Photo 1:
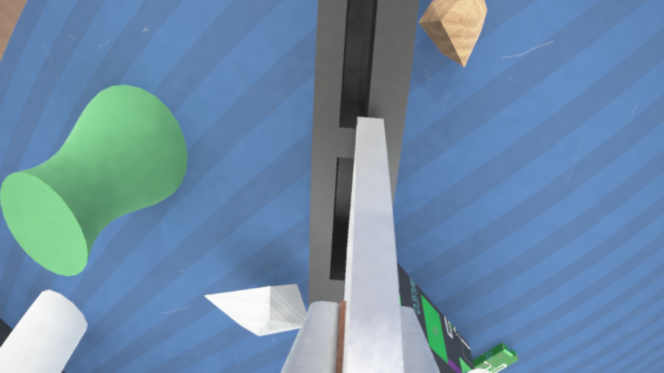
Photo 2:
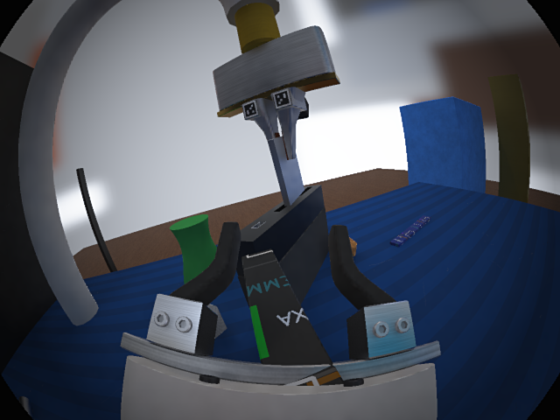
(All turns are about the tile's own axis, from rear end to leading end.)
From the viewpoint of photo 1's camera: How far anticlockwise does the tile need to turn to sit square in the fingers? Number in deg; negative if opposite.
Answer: -0.6

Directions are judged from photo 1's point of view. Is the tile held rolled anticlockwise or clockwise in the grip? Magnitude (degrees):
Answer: Anticlockwise, 0.6°

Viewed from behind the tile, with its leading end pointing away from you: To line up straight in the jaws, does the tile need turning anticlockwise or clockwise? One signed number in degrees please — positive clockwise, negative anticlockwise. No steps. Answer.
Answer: 0.6
